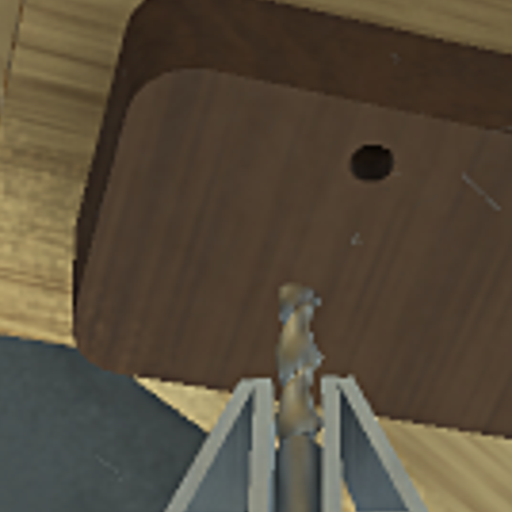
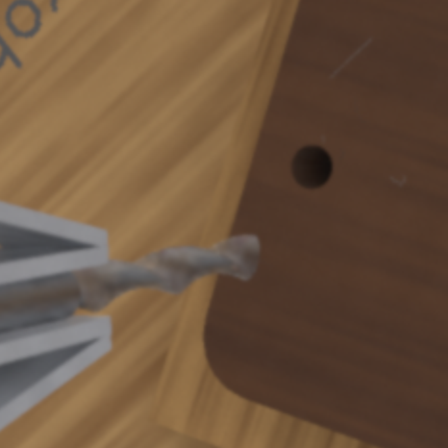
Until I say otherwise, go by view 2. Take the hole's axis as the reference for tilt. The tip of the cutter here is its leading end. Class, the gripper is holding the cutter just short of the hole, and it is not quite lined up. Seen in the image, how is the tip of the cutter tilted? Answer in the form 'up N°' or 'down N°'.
up 3.9°
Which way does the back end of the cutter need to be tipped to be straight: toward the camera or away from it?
The back end needs to be tipped toward the camera.
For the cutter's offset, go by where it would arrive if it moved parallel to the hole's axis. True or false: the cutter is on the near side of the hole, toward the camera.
True
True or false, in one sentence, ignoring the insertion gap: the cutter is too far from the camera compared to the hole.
False, it is not too far from the camera.
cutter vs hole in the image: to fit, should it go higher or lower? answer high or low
high
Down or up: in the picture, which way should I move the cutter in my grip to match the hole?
up
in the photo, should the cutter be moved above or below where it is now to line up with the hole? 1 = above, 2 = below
1
